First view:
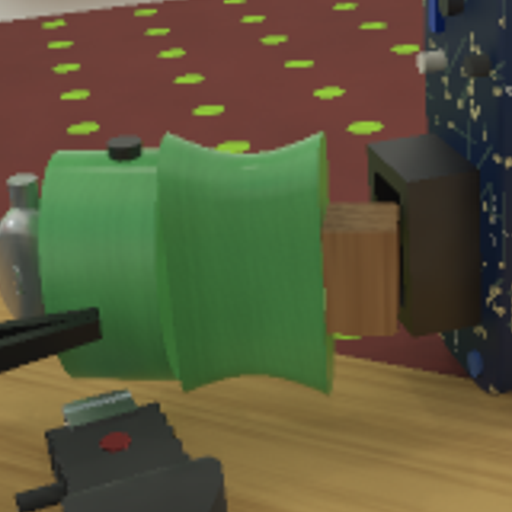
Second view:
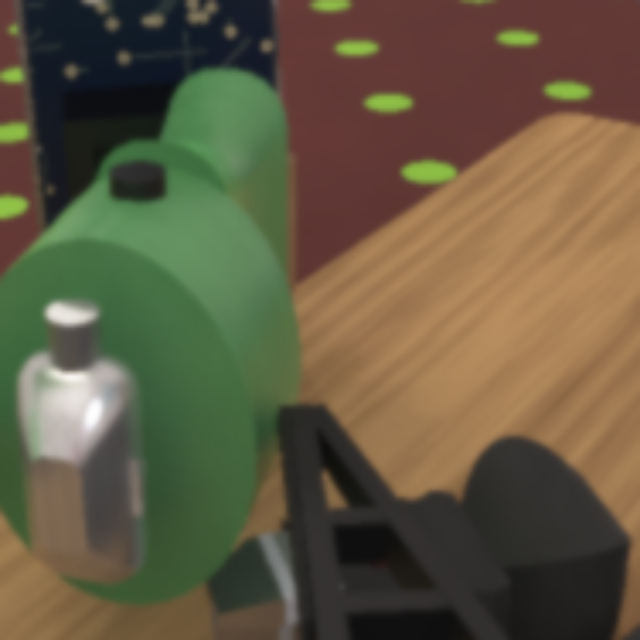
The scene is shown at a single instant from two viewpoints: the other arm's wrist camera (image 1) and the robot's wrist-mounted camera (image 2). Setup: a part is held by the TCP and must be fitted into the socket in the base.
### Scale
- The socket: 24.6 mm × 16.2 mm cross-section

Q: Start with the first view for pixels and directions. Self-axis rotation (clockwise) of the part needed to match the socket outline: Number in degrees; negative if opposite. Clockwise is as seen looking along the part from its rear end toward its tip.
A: -1.9
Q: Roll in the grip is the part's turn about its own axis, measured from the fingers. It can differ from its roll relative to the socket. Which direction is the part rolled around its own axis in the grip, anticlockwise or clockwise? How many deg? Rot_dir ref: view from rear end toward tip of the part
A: Anticlockwise, 0.3 degrees
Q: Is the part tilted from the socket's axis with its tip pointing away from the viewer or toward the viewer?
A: Toward
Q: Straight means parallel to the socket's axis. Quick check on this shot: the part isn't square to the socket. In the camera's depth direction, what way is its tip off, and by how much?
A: Toward the camera, 19.0°
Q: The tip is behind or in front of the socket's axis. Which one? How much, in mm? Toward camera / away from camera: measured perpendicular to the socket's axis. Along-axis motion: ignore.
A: In front, 13.6 mm
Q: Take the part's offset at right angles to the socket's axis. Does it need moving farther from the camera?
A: Yes.
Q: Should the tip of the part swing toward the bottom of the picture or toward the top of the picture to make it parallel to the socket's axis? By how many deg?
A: Up, 10.5 degrees
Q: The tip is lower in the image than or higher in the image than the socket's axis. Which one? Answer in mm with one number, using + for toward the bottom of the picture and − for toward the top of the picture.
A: 6.0
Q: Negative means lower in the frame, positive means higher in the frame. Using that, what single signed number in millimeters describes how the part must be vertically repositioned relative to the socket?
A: +6.0 mm
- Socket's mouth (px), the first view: (389, 239)
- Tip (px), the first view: (398, 269)
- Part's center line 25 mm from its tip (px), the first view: (267, 268)
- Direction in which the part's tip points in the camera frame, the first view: [0.99, 0.01, -0.13]
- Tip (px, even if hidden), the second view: (254, 216)
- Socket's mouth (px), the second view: (154, 218)
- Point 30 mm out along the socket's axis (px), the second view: (166, 309)
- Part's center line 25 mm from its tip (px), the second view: (207, 286)
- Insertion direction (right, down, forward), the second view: [-0.10, -0.43, 0.90]
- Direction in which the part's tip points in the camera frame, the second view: [0.27, -0.41, 0.87]
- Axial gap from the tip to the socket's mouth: 3.3 mm
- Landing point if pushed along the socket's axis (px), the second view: (252, 207)
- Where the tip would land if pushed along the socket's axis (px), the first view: (414, 266)
